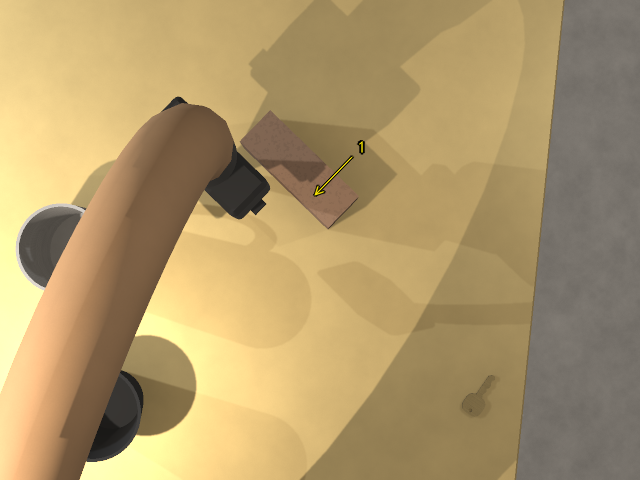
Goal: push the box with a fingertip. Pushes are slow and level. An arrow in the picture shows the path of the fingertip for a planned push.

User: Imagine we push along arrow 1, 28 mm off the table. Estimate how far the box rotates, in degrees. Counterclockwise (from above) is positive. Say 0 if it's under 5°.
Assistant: -25
